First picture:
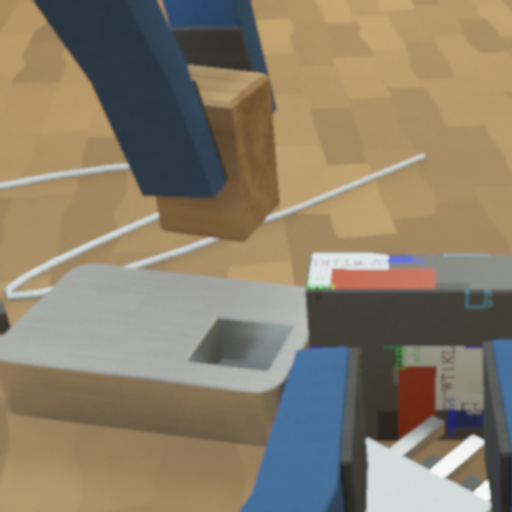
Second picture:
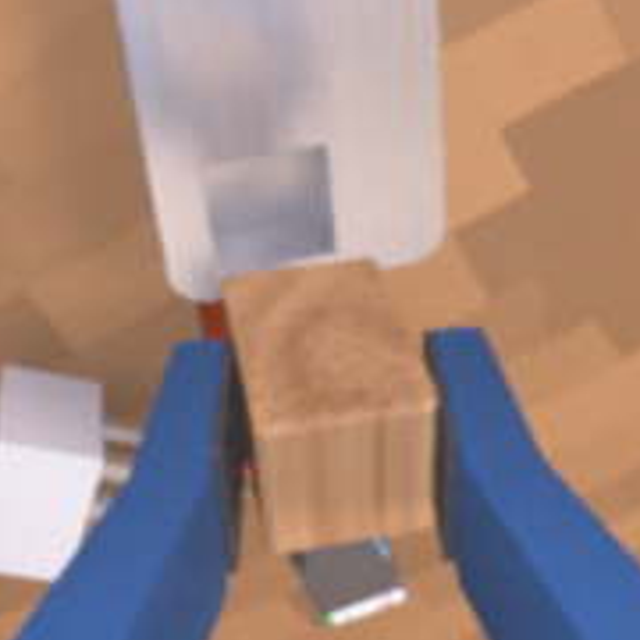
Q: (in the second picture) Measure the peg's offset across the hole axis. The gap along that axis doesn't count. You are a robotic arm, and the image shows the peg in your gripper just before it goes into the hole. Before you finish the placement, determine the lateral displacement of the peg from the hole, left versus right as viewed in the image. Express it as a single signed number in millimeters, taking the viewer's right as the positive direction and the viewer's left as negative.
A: -1 mm
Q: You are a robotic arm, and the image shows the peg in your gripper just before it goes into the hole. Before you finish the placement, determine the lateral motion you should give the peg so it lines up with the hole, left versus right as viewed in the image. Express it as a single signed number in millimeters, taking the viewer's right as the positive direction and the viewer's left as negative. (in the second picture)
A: +1 mm
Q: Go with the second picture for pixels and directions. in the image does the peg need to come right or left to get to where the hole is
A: right
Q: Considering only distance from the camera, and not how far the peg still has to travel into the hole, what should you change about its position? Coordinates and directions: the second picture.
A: Move it farther from the camera
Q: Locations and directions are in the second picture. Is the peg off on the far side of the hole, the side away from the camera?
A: No
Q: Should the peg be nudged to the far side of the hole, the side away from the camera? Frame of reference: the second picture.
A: Yes
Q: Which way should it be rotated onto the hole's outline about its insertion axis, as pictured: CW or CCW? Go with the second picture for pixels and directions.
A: CCW
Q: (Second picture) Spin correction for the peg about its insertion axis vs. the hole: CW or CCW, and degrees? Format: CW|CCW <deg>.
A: CCW 4
